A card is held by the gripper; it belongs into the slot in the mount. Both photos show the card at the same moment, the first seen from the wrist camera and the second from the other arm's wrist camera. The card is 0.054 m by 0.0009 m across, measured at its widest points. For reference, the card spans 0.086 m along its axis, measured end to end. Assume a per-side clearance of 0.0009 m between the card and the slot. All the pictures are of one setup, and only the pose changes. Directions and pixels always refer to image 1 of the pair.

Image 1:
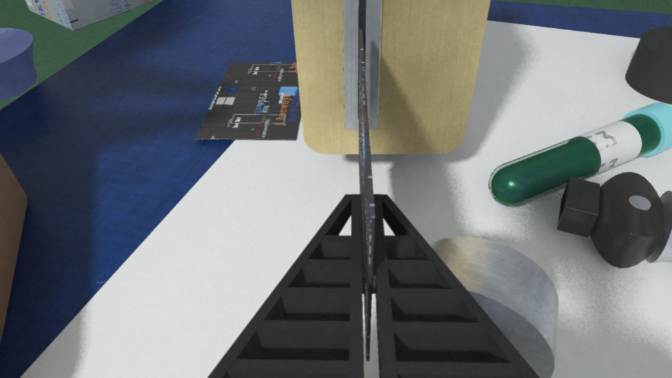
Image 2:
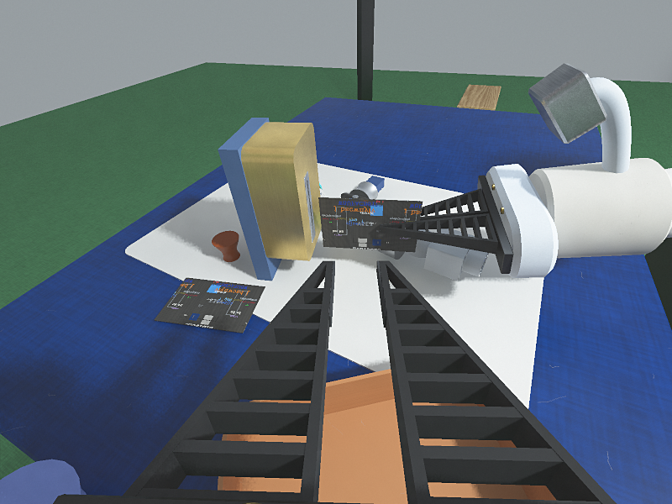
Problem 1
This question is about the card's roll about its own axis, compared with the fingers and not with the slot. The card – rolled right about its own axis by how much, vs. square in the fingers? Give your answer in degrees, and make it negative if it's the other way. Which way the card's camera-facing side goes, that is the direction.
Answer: 0
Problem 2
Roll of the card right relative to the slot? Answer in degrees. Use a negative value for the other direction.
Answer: 0
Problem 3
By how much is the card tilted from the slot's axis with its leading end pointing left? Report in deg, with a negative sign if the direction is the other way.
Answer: 1
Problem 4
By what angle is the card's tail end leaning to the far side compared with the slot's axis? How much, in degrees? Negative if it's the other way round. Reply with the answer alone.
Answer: 0
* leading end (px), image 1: (360, 101)
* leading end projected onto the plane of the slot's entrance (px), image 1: (359, 89)
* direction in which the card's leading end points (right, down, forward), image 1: [0.01, -0.67, 0.75]

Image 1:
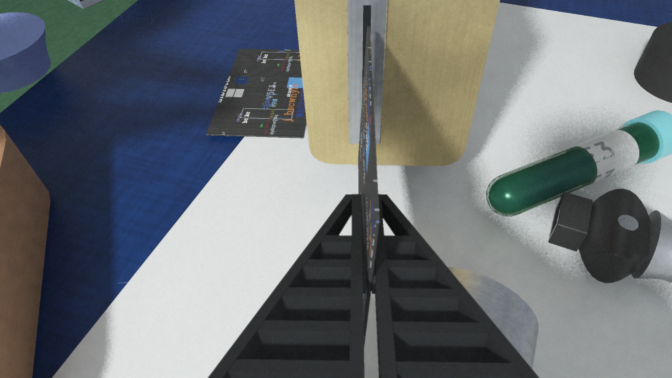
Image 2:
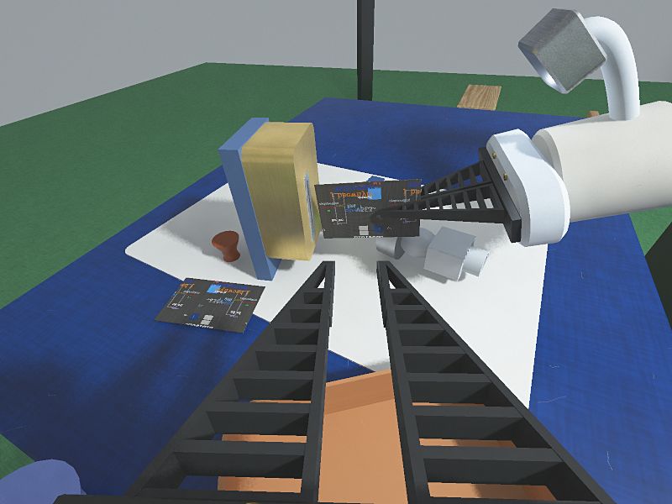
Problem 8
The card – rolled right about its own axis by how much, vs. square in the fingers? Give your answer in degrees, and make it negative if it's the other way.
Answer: 3
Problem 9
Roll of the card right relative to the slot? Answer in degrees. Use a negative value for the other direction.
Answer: 3
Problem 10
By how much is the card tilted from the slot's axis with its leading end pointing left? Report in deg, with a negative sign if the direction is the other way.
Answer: 2
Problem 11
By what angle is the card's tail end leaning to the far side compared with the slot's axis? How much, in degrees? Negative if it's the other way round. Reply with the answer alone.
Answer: -5
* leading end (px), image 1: (363, 98)
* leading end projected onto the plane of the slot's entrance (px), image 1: (363, 85)
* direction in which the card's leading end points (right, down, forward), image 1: [0.03, -0.68, 0.73]

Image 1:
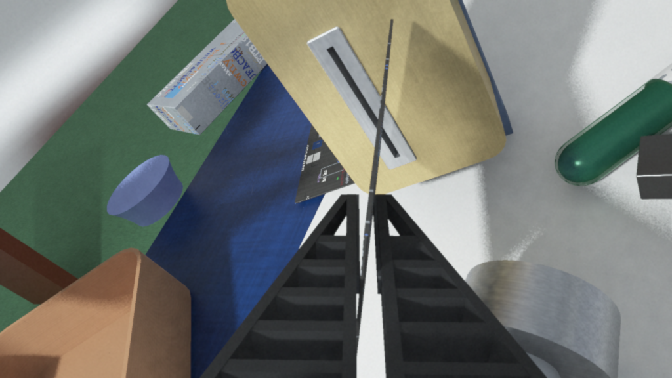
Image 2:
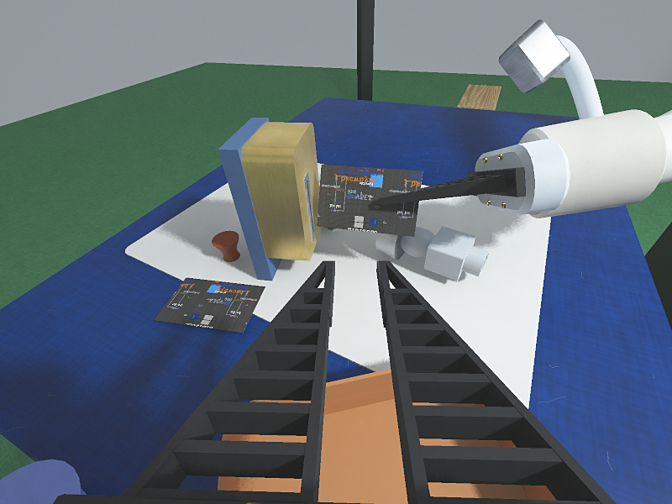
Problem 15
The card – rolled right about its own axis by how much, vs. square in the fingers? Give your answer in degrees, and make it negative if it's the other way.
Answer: 2
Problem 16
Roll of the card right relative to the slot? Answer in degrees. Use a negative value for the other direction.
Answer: 31
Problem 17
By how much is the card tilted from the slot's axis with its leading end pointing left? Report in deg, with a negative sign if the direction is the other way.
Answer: -4
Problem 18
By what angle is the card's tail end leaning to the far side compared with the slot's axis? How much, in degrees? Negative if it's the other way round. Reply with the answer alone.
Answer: 2
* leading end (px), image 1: (385, 90)
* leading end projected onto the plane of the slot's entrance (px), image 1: (385, 81)
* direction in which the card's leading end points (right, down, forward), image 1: [0.14, -0.72, 0.68]

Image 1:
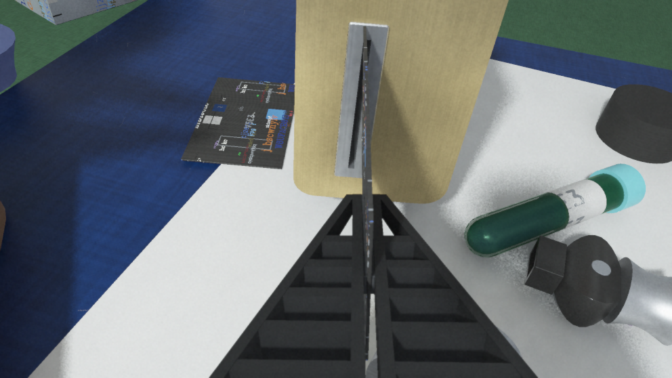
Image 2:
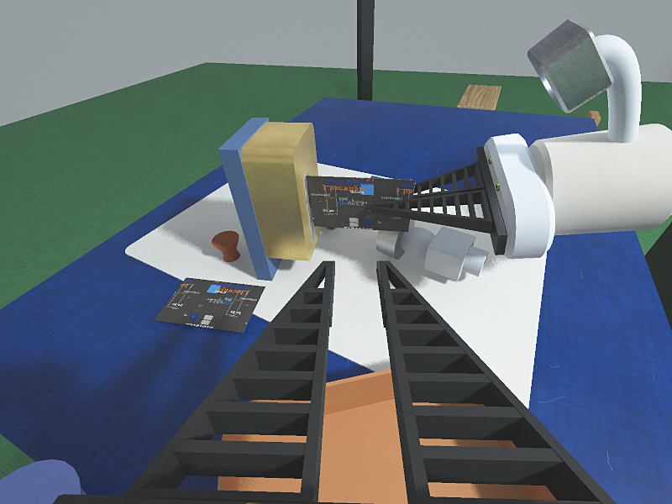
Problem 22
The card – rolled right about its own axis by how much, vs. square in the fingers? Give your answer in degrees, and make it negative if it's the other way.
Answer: 0
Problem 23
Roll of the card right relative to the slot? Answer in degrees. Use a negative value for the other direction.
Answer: -6
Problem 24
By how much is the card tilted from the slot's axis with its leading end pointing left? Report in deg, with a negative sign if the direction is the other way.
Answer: 0
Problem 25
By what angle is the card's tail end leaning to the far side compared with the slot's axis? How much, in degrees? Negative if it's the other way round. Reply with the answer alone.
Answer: 0
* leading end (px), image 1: (363, 98)
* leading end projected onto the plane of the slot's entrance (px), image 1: (363, 98)
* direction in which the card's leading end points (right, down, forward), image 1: [0.03, -0.68, 0.73]

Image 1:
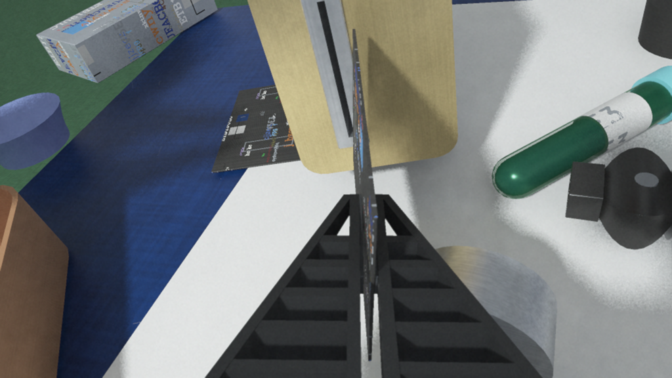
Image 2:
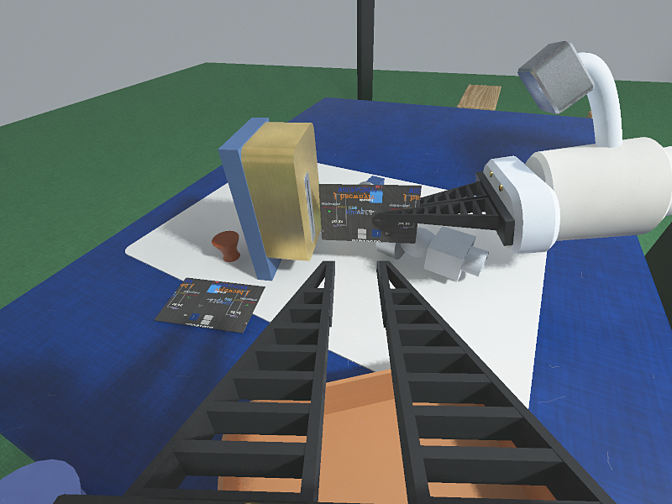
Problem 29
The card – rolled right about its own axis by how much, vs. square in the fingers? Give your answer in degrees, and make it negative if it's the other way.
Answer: 0
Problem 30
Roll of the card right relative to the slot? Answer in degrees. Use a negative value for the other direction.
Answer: 10
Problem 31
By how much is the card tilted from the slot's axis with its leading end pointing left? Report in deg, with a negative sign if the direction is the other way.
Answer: 2
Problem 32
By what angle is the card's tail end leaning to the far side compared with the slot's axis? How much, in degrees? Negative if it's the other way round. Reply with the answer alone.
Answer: -1
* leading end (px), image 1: (354, 101)
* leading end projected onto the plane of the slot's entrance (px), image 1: (353, 90)
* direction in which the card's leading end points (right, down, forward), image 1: [-0.02, -0.67, 0.74]

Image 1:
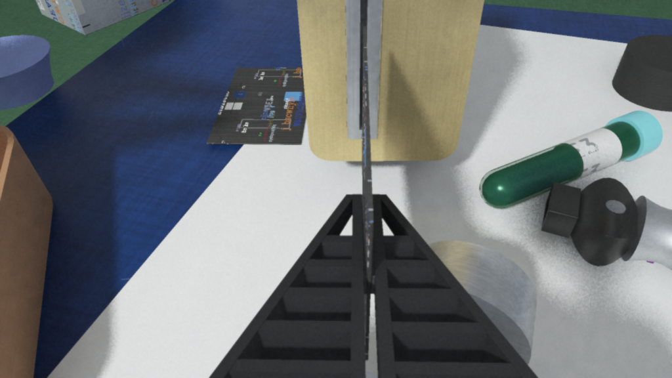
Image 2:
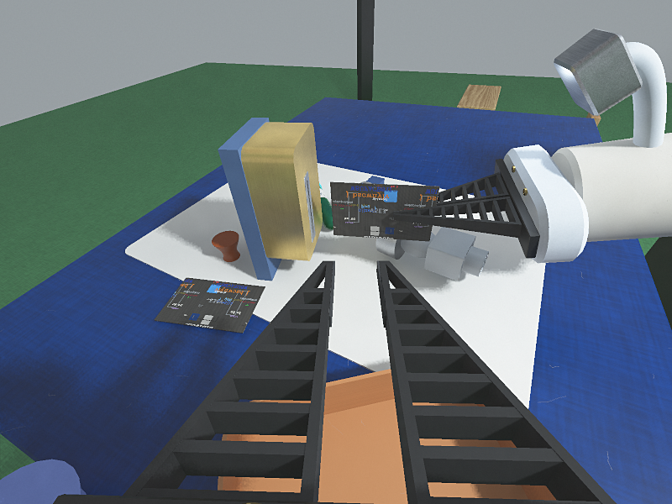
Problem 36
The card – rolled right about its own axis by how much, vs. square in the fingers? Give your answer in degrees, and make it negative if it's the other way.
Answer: 0
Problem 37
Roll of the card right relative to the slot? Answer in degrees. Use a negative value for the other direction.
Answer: 0
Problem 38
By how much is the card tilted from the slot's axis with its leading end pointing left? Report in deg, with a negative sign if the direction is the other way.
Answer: 0
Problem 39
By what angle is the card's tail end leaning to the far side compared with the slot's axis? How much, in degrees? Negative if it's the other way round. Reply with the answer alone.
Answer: 0
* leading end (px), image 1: (363, 98)
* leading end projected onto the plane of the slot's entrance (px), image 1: (363, 71)
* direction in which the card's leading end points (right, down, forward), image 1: [0.03, -0.68, 0.73]
